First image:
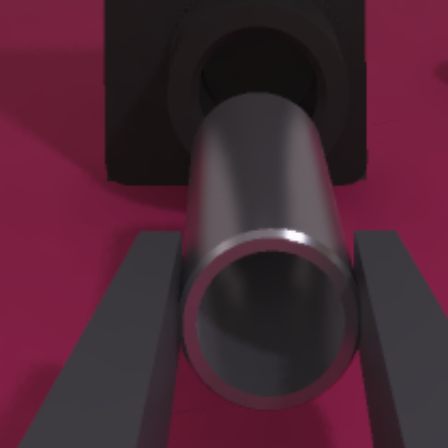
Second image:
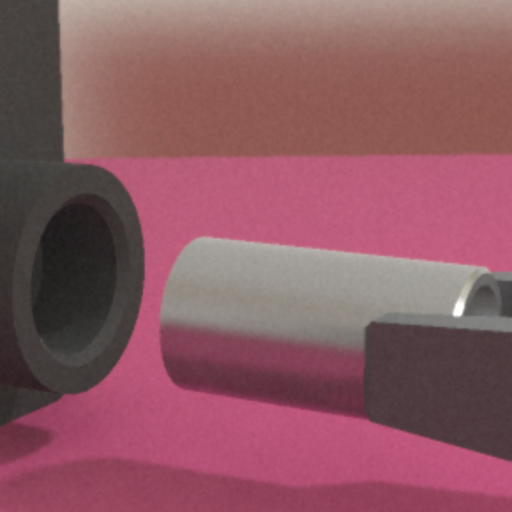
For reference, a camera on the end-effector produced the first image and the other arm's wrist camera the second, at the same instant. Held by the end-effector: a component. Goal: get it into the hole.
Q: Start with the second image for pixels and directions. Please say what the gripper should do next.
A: Tilt the component's back end 3° toward the camera, pivoting on its tip. Shift the component 3.7 mm up in the image and 0.8 mm toward the camera. Then push it straight in.
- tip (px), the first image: x=257, y=157
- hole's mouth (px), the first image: x=258, y=94
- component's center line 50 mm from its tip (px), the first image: x=269, y=310
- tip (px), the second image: x=197, y=313
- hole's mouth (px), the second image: x=82, y=280
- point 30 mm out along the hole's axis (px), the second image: x=217, y=295
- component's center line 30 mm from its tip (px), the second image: x=348, y=334
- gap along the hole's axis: 25.7 mm
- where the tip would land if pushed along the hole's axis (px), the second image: x=82, y=299
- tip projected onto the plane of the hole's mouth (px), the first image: x=257, y=110

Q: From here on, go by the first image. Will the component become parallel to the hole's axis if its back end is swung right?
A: no

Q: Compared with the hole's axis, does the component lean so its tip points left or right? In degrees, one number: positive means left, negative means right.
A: 3
